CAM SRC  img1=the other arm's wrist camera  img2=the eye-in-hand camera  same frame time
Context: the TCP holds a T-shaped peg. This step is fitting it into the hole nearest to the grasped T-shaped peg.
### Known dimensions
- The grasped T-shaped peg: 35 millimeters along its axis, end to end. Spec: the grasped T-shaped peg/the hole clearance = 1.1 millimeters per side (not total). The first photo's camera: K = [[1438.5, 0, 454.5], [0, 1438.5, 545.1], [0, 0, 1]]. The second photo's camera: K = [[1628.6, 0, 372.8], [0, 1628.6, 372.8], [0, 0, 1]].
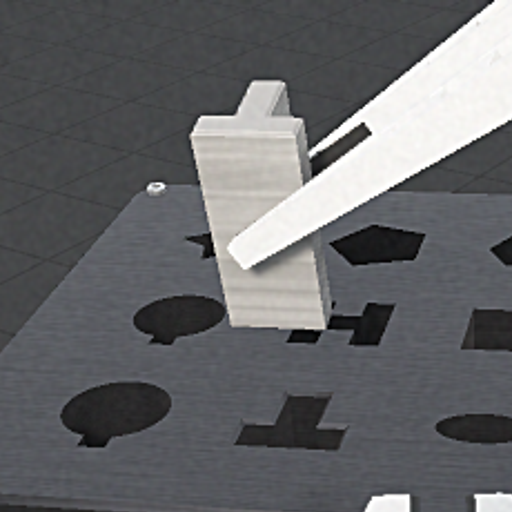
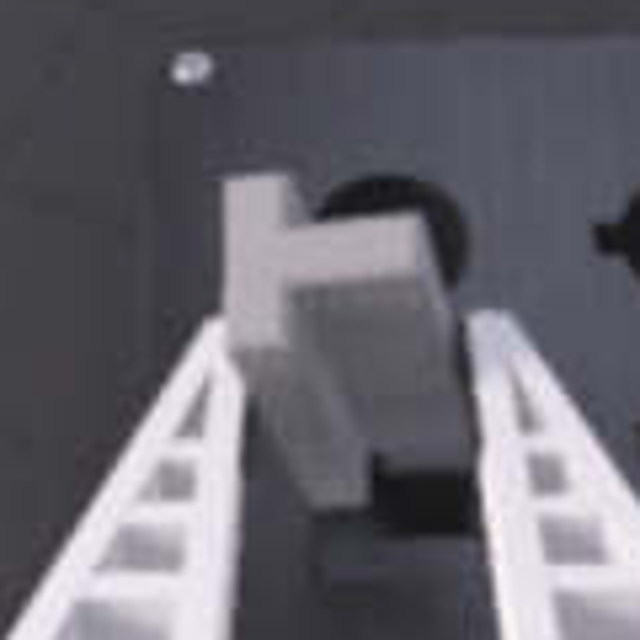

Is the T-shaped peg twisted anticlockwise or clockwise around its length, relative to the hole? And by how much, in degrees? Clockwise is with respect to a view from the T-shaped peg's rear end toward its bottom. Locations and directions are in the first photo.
0 degrees

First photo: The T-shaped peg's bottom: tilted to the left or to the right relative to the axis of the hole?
Right

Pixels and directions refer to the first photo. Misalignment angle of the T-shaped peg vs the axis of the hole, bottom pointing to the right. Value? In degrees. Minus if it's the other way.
3

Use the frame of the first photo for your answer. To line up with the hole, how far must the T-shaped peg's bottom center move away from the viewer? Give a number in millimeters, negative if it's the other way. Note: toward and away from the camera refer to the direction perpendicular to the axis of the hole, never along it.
0.8

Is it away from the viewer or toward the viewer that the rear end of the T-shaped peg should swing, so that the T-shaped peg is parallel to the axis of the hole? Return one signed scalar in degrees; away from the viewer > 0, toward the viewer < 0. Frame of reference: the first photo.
9

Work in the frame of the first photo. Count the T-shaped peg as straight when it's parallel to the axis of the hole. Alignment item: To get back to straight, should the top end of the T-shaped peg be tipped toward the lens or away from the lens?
The top end should be tipped 9° away from the lens.
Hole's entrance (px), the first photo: (296, 418)
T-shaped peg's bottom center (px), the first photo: (289, 301)
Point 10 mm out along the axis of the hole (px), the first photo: (290, 367)
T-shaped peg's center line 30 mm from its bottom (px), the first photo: (260, 135)
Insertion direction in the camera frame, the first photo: [0.03, 0.81, 0.59]
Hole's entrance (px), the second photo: (397, 501)
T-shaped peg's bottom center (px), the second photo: (395, 429)
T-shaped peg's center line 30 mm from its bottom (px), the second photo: (333, 279)
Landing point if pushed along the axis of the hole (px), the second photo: (393, 512)
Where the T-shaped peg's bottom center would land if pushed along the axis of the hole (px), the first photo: (302, 420)
